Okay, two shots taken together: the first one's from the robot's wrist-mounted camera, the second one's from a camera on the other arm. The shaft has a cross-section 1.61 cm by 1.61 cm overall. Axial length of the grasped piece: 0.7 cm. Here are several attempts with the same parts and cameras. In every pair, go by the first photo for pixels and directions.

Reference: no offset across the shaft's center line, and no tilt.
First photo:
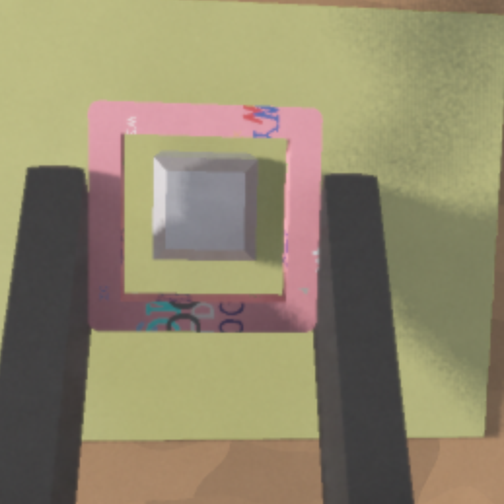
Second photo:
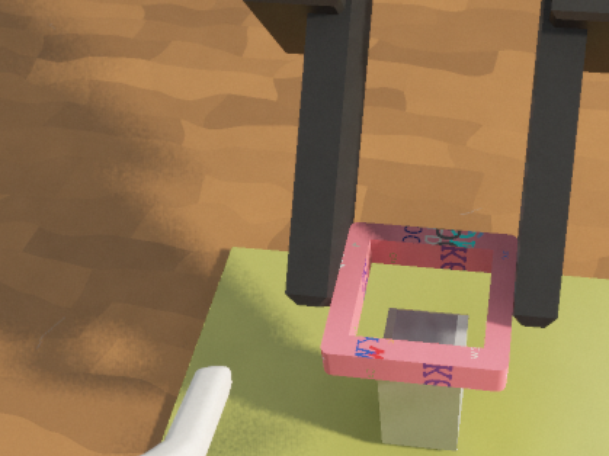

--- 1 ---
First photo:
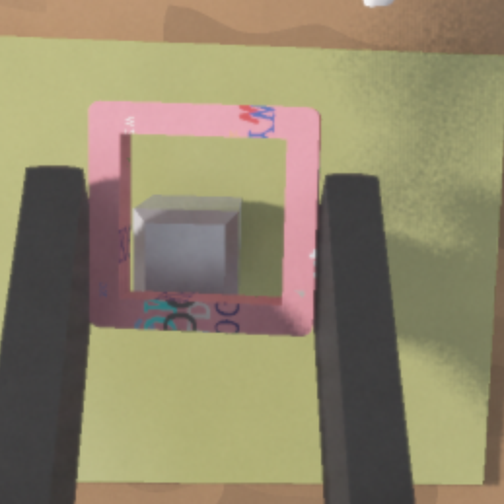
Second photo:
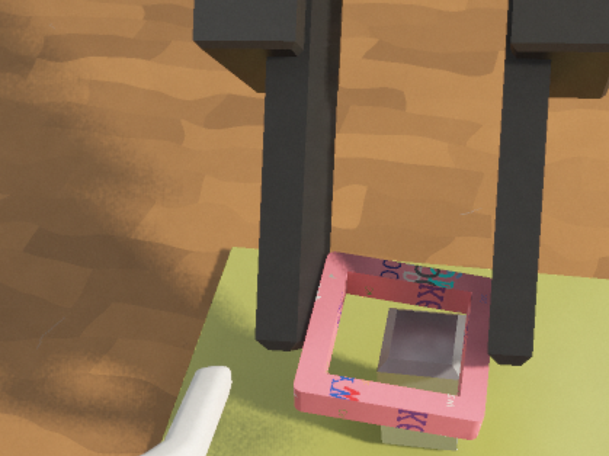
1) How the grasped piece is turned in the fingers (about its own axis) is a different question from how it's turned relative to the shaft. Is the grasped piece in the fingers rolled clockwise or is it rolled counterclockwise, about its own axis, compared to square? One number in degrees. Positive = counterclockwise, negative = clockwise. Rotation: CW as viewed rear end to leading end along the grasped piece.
0

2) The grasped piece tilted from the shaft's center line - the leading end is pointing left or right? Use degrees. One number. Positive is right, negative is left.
7

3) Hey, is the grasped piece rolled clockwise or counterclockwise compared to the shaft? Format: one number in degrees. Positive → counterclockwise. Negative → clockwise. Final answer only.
0

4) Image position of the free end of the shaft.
(184, 263)

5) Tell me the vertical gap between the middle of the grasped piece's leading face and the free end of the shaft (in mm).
4.6 mm
